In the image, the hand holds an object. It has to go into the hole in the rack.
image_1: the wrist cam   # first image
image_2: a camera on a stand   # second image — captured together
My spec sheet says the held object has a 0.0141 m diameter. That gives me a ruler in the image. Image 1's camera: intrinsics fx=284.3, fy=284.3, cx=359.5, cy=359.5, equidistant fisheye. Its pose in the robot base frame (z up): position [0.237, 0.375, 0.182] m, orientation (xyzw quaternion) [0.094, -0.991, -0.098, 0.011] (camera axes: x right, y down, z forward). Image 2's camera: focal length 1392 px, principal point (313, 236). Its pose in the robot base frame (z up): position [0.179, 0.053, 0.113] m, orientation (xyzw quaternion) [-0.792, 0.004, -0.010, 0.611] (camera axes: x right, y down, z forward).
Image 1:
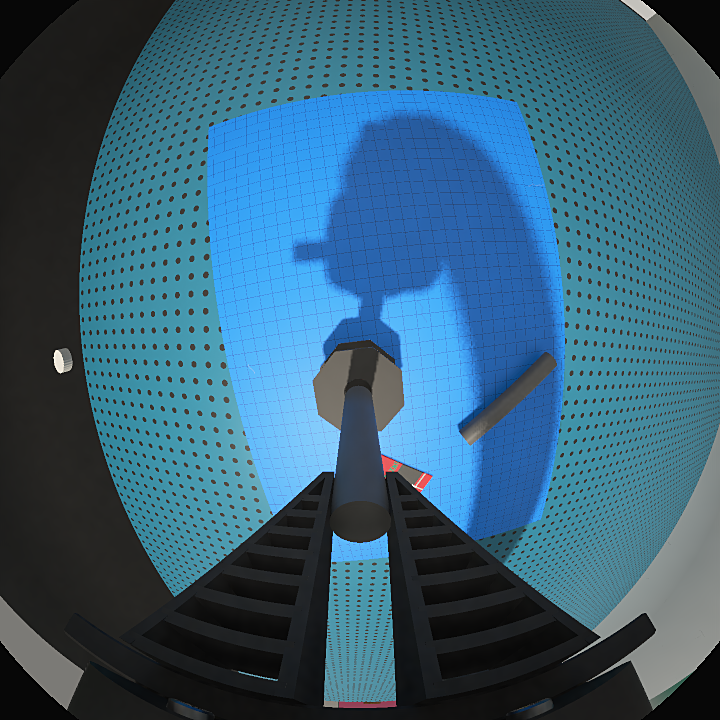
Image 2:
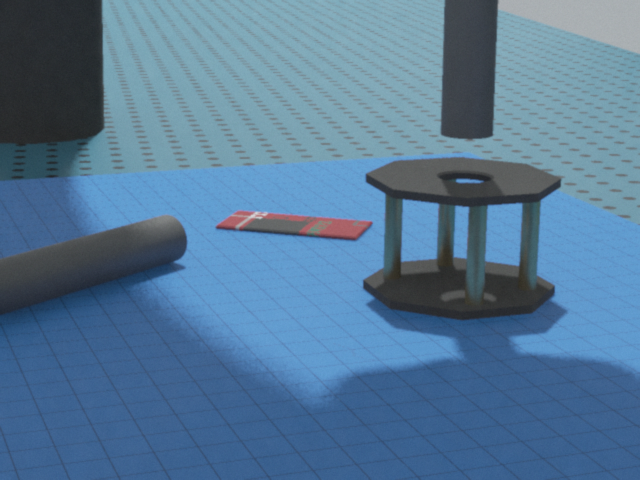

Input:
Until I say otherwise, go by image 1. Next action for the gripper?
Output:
It's lined up and straight, so push it straight in.
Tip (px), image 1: (358, 398)
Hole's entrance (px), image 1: (358, 392)
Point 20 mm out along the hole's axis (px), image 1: (358, 404)
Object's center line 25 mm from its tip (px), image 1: (358, 418)
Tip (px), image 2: (466, 134)
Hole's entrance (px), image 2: (465, 176)
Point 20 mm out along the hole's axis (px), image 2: (468, 103)
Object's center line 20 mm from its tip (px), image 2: (469, 60)
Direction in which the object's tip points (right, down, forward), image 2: [-0.01, 0.97, 0.25]
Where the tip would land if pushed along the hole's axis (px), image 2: (465, 176)
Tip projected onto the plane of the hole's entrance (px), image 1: (358, 392)
